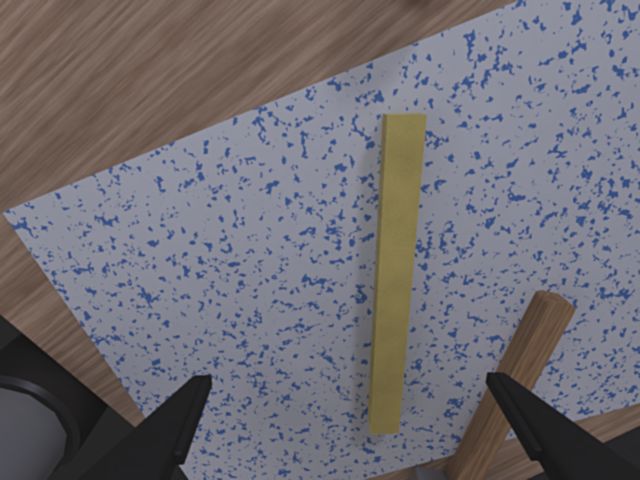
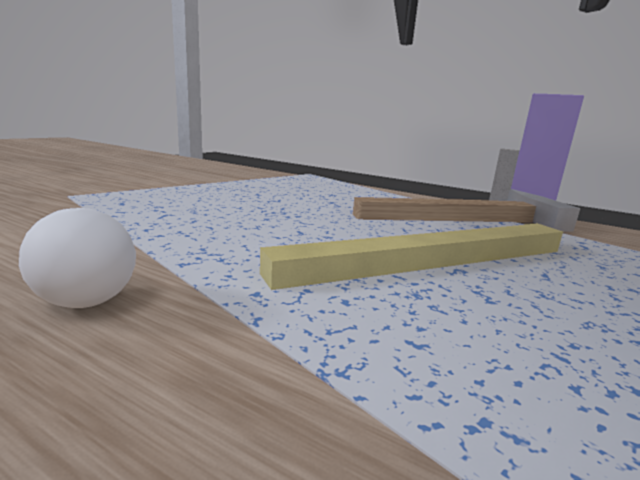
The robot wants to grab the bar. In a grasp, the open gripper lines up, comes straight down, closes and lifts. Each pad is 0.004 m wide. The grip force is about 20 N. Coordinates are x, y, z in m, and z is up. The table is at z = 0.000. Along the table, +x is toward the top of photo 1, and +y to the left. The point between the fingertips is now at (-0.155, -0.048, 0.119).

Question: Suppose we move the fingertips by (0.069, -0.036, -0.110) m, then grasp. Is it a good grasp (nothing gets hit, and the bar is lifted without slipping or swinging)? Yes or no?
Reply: Yes

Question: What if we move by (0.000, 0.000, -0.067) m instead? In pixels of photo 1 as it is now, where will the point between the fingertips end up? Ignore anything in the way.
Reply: (338, 283)

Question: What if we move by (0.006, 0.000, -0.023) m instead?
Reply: (343, 324)
